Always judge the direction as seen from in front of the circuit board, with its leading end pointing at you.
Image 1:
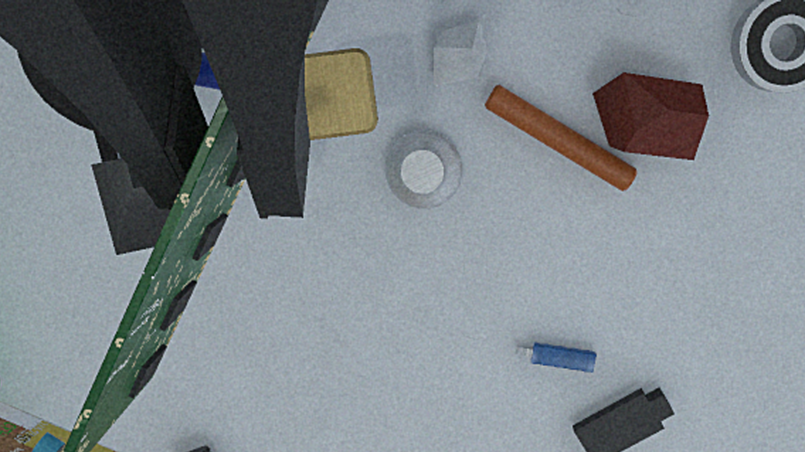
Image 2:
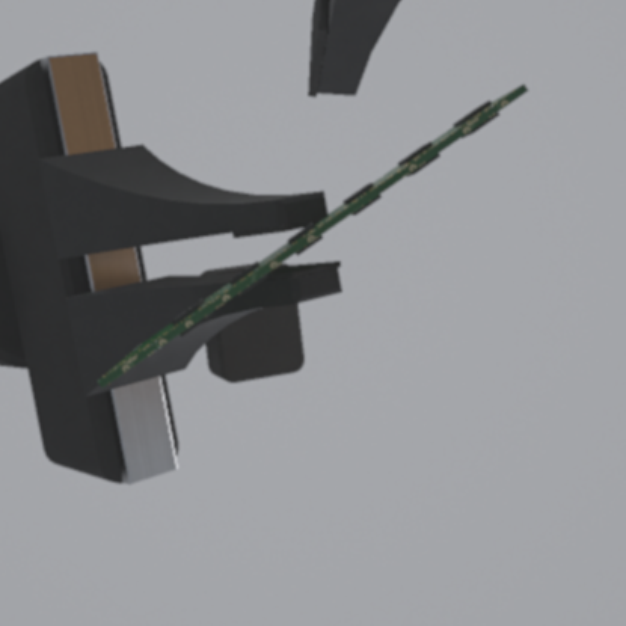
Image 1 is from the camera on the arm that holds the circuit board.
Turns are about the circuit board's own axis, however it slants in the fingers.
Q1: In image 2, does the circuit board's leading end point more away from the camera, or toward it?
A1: toward
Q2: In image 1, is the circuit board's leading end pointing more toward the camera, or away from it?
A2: away
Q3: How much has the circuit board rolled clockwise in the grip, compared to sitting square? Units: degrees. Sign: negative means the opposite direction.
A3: -24
